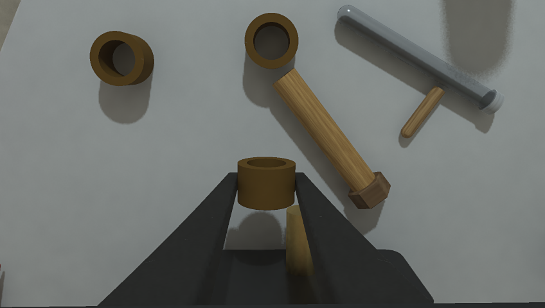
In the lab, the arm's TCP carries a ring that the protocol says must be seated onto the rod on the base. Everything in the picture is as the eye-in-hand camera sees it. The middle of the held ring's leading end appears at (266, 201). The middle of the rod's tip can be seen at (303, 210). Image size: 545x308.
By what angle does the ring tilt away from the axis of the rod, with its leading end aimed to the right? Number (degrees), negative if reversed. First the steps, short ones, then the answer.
Leading end at (266, 201)
10 mm back along its center line: (266, 179)
If it were straight, that would be at (265, 179)
The difference has a component of 0.3 px to the right
At about 2.27 px/mm, that's 0.3 / 2.27 = 0.1 mm
Its tail end leans asin(0.1 / 10) = 1° that way, so its leading end points to the left
So: -1

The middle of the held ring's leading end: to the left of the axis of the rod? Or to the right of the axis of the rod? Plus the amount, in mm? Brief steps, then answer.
Leading end at (266, 201), rod at (303, 210)
Gap along the axis ≈ 9.0 mm
Pushed straight on, it lands at (266, 220)
Its miss has a component of 37.0 px to the left
Scale that way ≈ 2.15 px/mm
Offset = 37.0 / 2.15 = 17.2 mm
So: 17.2 mm left

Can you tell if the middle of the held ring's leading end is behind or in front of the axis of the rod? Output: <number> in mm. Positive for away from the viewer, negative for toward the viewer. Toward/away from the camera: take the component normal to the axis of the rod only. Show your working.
Leading end at (266, 201), rod at (303, 210)
Gap along the axis ≈ 9.0 mm
Pushed straight on, it lands at (266, 220)
Its miss has a component of 10.6 px toward the viewer
Scale that way ≈ 0.74 px/mm
Offset = 10.6 / 0.74 = 14.3 mm
So: -14.3
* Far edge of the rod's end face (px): (302, 204)
